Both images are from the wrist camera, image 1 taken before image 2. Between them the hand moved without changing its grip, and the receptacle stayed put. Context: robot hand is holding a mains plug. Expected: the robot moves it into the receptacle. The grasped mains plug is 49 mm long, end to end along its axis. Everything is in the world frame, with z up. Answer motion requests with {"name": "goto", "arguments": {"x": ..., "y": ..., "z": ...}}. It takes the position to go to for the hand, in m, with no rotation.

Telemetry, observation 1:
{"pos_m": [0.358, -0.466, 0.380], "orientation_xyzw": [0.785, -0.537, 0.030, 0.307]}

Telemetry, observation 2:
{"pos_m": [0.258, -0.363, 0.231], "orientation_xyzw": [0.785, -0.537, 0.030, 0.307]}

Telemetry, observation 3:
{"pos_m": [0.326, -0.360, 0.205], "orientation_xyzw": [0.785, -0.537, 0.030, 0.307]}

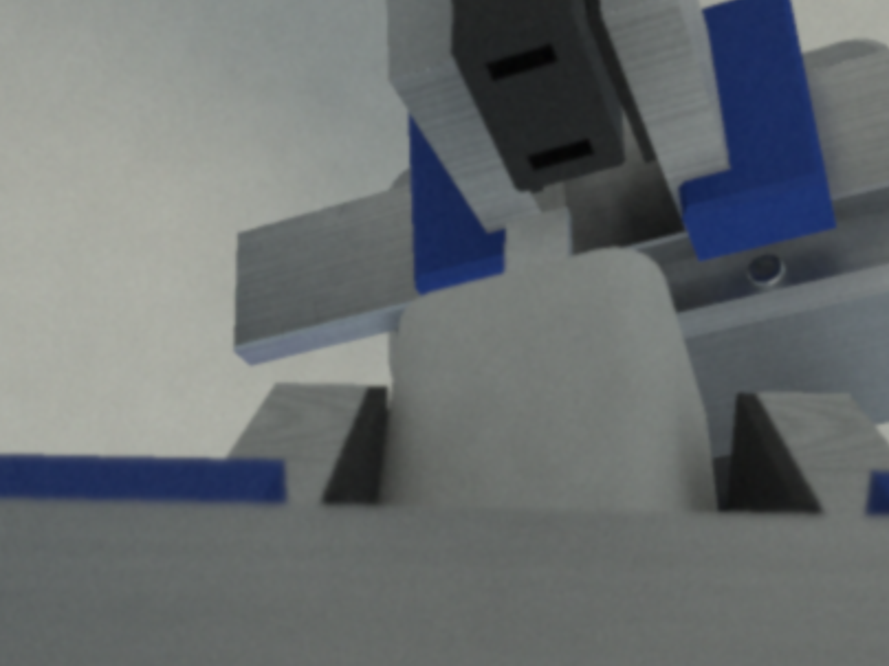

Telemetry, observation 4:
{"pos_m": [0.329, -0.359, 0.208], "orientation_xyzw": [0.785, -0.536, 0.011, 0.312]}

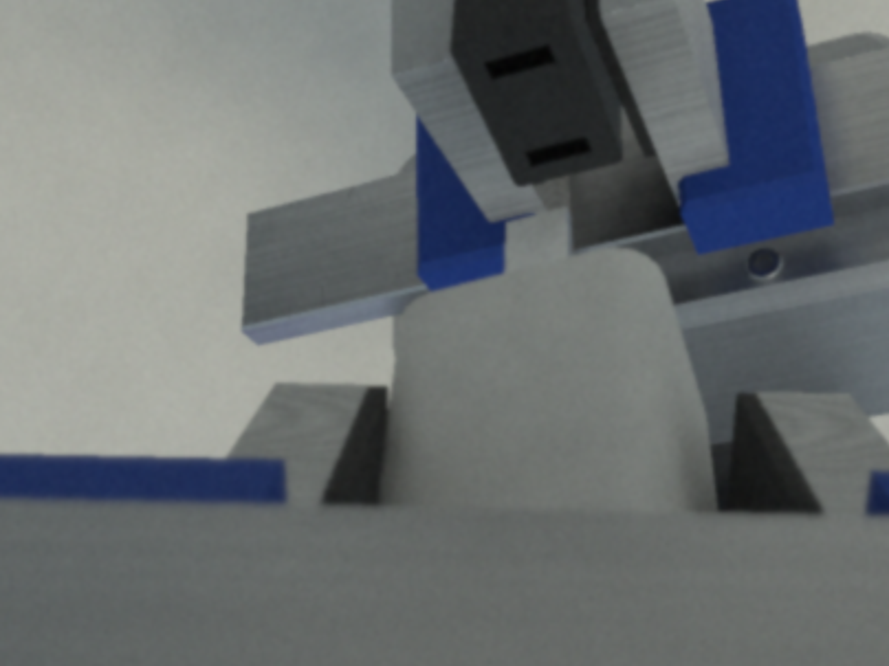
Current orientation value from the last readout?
[0.785, -0.536, 0.011, 0.312]
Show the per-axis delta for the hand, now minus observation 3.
[0.003, 0.001, 0.003]
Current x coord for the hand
0.329 m
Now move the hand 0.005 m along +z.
{"name": "goto", "arguments": {"x": 0.329, "y": -0.359, "z": 0.213}}
